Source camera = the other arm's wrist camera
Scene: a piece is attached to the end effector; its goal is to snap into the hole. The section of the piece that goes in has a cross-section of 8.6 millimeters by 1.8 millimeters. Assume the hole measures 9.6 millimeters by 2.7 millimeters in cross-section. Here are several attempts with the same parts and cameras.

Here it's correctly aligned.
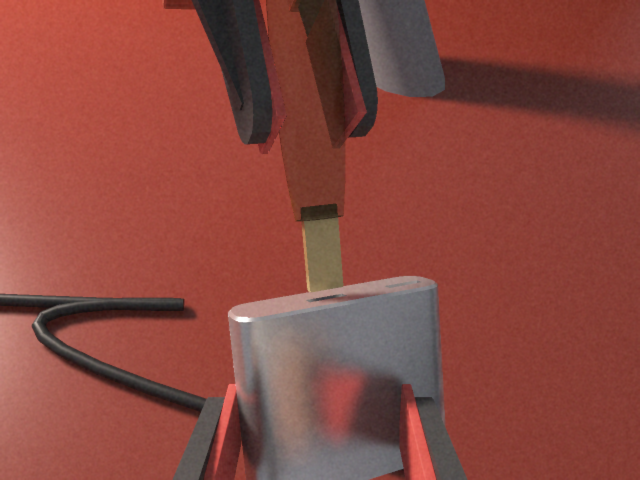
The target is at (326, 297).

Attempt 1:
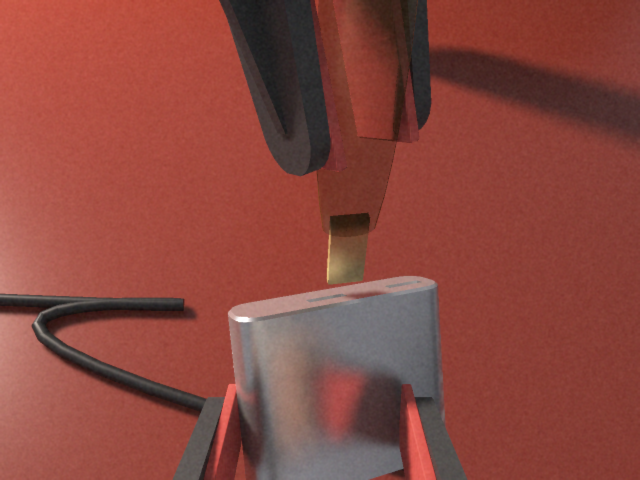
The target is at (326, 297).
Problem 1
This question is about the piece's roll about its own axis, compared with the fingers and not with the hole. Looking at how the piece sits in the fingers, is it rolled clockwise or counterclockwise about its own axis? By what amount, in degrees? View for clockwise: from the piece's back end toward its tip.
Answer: 25° clockwise

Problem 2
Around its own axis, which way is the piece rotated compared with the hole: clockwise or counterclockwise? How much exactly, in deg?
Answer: 13° clockwise
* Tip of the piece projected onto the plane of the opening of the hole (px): (345, 294)

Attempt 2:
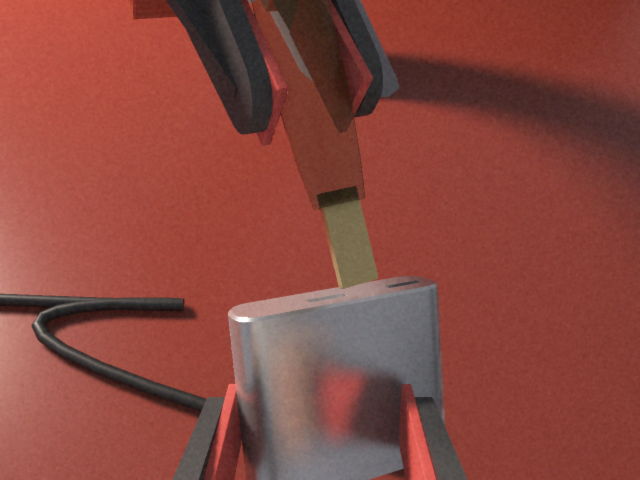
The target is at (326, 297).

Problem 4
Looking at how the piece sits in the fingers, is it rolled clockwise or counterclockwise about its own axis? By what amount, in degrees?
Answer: 0°

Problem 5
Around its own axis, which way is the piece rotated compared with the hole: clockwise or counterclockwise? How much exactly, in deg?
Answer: 4° counterclockwise
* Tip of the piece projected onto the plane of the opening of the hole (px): (361, 313)

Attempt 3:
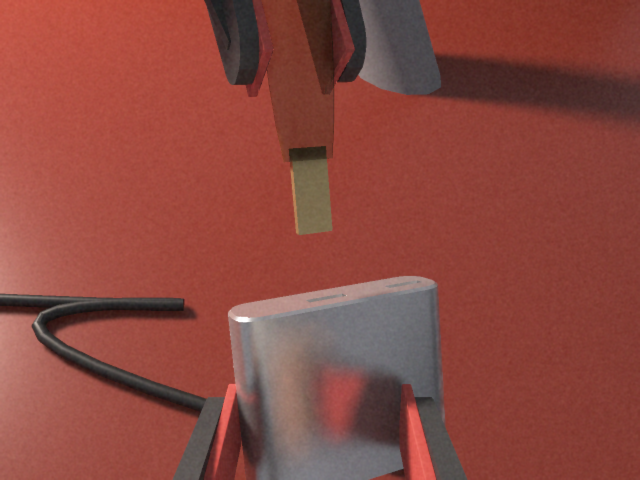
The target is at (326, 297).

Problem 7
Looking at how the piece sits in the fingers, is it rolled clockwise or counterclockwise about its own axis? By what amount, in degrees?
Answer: 0°

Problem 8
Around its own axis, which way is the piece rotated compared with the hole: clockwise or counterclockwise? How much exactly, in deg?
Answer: 0°
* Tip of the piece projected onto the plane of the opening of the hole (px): (319, 297)

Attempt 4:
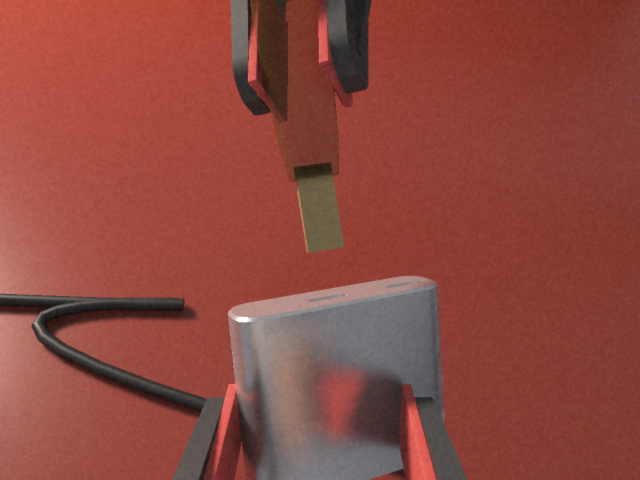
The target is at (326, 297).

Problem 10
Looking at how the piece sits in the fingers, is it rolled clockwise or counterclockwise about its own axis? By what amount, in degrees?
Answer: 30° counterclockwise

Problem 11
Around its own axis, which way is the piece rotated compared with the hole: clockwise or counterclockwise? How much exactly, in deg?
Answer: 9° clockwise
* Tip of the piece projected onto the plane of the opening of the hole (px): (329, 299)
